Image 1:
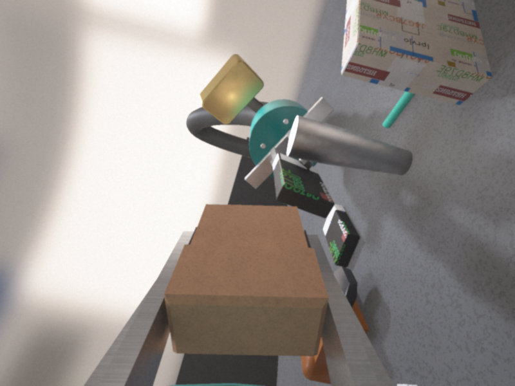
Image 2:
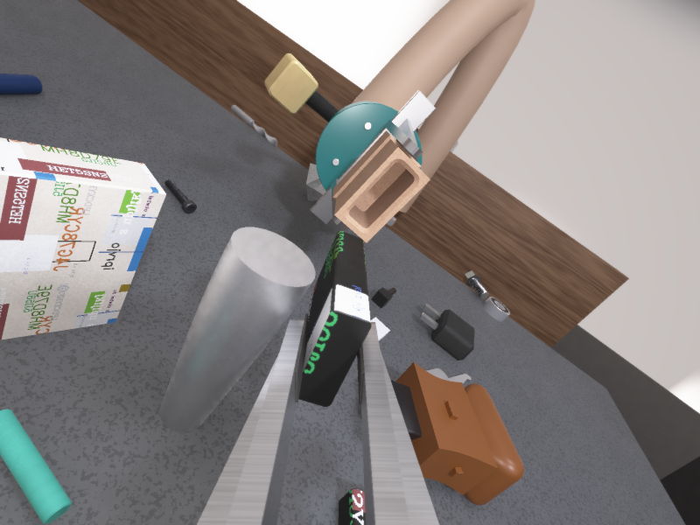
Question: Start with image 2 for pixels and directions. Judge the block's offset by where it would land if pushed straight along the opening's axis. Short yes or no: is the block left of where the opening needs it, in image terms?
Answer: Yes

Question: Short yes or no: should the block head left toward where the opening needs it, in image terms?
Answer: No

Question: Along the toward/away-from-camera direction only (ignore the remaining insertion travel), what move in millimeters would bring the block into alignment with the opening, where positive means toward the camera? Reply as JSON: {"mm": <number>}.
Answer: {"mm": 22.2}

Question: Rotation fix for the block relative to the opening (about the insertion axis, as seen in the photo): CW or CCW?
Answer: CW

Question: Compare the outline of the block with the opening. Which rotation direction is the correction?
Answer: Clockwise

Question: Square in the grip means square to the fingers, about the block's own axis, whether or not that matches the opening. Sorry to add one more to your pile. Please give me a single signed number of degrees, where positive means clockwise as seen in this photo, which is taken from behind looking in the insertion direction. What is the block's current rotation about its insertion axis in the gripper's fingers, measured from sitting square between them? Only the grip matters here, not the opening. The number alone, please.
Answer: 20

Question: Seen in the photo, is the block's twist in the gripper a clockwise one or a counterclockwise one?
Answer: It's a clockwise twist.
